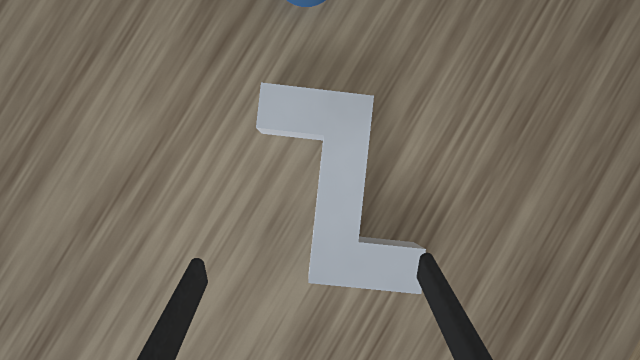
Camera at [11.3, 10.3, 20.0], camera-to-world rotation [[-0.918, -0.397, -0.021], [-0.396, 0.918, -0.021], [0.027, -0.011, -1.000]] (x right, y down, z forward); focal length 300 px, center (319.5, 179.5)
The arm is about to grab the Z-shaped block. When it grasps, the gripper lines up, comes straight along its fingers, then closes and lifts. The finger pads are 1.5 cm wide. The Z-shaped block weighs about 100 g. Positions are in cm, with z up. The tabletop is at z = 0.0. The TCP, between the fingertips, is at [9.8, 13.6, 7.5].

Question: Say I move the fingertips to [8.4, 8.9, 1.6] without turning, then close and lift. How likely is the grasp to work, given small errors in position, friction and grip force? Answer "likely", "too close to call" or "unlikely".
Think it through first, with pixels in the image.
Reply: Open fingertips: [292, 182] and [434, 179]
Their height above the table: 1.6 cm
Way in: clear.
The fingers overlap it by 0.9 cm from their tips.
Width at the pads: 2.7 cm
Once gripped, the pads press on it about 5° from head-on.
Weight: about 100 g
Center of mass: [339, 188]
The pads can hold that.
Answer: likely

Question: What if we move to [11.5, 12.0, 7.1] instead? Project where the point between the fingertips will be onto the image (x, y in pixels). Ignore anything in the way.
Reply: [292, 218]

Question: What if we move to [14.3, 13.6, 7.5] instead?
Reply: [214, 227]

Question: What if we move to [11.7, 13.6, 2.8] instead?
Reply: [283, 233]

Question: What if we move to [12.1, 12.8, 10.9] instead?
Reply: [252, 250]

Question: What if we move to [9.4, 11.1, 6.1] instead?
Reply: [342, 214]

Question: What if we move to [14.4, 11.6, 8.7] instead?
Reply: [220, 183]

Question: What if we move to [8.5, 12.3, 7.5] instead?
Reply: [354, 254]

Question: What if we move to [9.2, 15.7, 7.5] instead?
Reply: [305, 322]
